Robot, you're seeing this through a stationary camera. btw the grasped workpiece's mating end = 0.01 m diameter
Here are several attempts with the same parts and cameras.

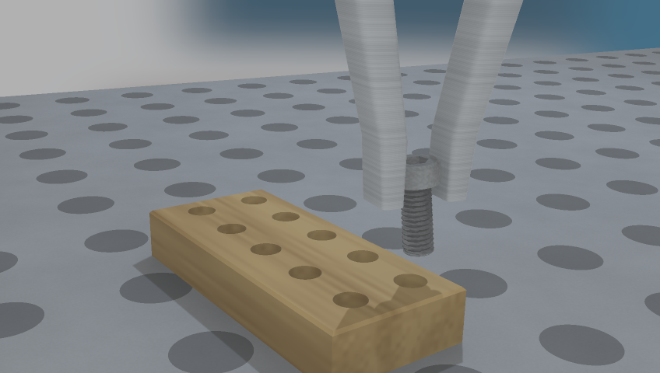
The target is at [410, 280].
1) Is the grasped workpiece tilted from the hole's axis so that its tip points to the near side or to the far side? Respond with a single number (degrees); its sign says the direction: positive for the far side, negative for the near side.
2

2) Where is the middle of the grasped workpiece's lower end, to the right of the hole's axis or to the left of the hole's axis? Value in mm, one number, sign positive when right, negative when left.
2.0

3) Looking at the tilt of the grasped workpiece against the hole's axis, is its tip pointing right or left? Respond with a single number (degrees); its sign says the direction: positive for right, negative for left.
5

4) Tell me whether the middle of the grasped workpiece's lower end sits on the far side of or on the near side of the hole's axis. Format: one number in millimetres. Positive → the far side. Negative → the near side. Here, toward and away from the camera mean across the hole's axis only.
1.3
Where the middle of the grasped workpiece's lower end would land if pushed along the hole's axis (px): [416, 279]
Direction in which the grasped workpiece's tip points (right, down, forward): [0.08, 0.95, 0.31]
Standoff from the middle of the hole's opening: 9.9 mm

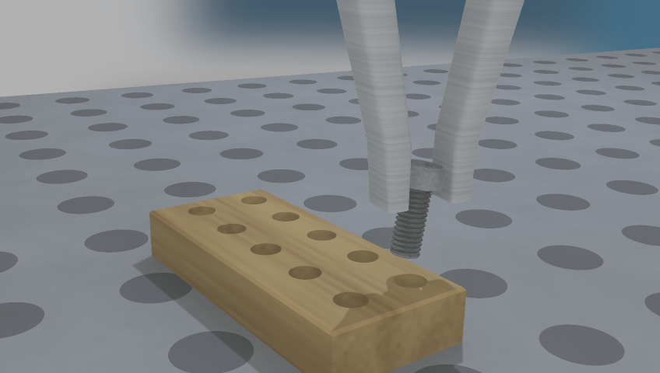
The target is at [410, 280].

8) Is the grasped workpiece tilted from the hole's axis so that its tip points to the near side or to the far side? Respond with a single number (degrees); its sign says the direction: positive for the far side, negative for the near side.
-6

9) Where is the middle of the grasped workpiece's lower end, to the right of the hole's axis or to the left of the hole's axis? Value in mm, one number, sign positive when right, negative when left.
-2.3

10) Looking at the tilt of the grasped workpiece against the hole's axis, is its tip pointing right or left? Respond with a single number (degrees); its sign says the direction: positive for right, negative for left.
-7

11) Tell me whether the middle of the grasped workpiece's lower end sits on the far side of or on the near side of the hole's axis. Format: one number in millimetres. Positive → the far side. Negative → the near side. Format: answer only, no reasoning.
3.9
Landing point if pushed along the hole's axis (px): [403, 275]
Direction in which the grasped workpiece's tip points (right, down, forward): [-0.16, 0.97, 0.21]
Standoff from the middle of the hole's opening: 7.4 mm

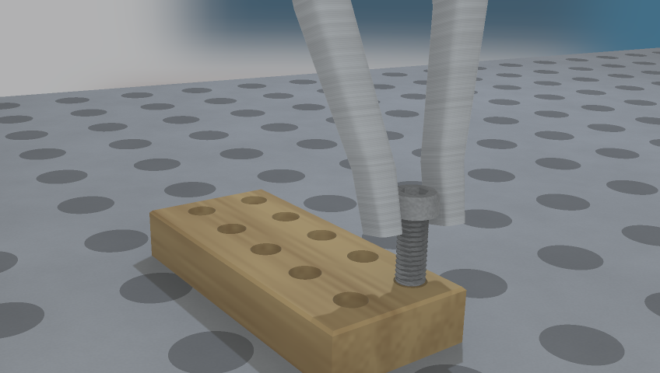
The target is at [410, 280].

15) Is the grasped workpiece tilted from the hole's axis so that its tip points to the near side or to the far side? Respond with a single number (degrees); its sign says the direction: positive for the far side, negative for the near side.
0

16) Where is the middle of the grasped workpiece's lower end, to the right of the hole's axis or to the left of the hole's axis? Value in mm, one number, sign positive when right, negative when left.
-0.1

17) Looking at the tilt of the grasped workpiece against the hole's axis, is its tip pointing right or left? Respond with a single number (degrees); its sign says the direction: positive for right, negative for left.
0

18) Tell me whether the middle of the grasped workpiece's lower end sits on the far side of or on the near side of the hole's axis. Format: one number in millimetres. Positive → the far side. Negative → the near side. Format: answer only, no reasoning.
-0.1
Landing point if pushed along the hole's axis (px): [410, 280]
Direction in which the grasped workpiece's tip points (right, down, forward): [-0.02, 0.95, 0.30]
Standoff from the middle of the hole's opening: 0.2 mm

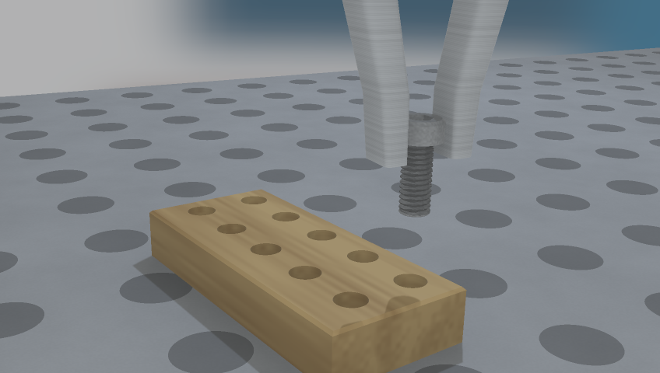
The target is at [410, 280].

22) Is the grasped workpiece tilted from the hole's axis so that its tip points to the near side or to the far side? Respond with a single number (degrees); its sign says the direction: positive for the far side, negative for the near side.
0

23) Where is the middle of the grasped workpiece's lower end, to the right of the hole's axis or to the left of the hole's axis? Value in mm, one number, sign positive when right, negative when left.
0.0

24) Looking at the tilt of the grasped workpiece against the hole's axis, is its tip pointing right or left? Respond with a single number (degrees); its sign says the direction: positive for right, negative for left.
0

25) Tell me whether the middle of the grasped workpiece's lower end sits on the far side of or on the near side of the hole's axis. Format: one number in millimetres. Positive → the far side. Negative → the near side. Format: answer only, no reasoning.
0.0
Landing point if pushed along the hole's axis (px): [410, 280]
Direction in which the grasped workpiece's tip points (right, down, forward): [-0.02, 0.95, 0.30]
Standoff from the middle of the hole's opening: 23.1 mm

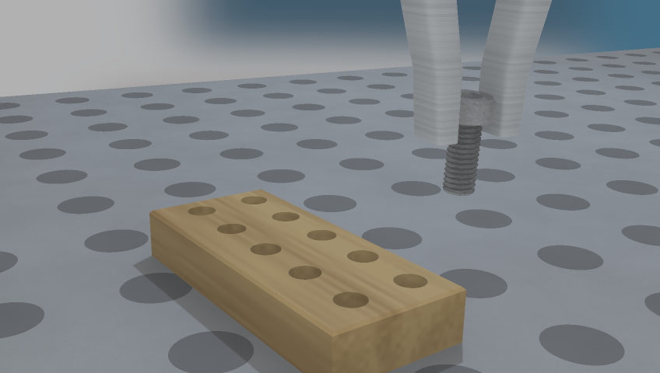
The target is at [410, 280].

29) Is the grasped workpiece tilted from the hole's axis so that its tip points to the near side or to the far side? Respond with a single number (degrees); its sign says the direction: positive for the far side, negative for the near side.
3

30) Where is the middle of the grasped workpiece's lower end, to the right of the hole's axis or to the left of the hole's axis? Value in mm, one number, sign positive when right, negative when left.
13.0

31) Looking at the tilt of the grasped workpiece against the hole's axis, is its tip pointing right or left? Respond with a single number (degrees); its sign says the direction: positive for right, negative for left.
-2

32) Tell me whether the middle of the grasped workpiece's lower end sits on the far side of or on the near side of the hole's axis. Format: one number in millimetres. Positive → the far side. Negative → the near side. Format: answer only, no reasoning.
2.4
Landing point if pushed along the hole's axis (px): [451, 280]
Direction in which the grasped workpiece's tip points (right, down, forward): [-0.05, 0.93, 0.36]
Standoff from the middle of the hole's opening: 30.3 mm

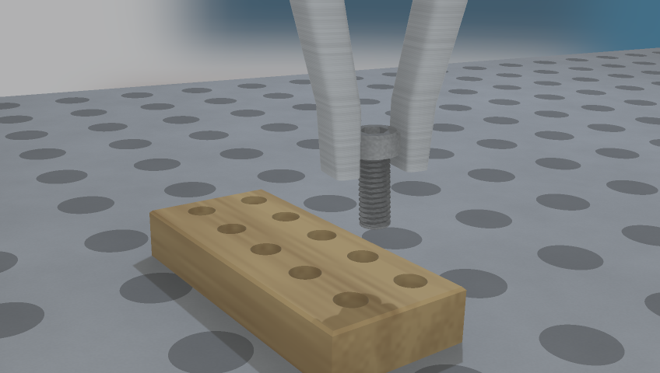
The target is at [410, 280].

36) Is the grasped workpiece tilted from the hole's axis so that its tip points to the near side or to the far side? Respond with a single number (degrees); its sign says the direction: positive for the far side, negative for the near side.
2

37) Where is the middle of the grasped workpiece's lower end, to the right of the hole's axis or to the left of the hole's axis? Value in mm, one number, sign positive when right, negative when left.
-11.9

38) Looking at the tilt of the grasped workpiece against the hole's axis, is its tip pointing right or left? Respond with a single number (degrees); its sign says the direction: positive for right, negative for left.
3

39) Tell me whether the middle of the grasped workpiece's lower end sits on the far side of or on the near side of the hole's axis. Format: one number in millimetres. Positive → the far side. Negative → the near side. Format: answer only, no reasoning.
-2.4
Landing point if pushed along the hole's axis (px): [372, 281]
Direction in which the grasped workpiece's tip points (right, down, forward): [0.03, 0.95, 0.32]
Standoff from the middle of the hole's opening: 19.4 mm

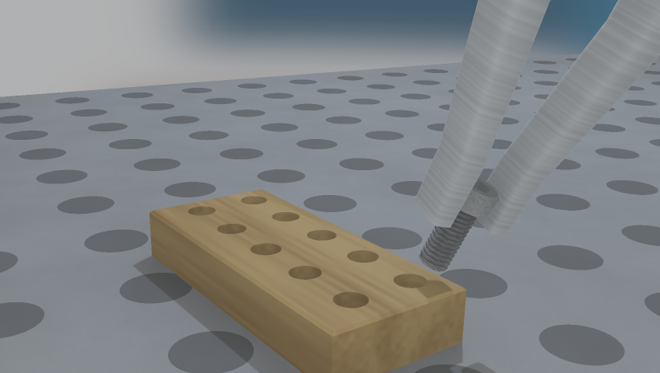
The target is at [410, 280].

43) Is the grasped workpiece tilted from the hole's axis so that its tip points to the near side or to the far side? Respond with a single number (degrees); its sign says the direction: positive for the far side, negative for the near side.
5

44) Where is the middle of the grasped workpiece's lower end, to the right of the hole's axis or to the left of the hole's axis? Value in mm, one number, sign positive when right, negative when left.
6.5

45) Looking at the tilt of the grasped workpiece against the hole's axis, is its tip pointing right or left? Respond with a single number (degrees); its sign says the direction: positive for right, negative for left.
-23

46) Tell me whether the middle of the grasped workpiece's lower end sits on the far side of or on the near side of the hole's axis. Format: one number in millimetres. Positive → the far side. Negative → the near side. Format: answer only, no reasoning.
1.5
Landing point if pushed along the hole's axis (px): [431, 280]
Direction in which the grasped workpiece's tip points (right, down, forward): [-0.40, 0.82, 0.40]
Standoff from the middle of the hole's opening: 6.2 mm

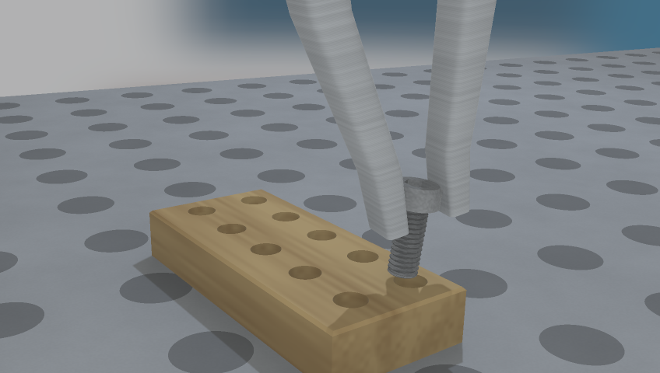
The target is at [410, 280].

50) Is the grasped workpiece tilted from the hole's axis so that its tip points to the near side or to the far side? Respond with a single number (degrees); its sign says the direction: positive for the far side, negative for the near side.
-2

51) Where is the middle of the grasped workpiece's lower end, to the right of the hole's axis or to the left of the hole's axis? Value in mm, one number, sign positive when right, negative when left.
-2.7

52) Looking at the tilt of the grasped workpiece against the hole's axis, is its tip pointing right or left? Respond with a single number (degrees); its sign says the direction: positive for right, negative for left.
-7

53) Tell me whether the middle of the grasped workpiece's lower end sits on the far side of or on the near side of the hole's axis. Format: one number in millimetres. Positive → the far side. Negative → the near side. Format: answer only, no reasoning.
0.4
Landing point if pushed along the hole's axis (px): [401, 279]
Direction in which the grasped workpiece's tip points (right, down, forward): [-0.14, 0.95, 0.29]
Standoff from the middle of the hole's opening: 2.5 mm
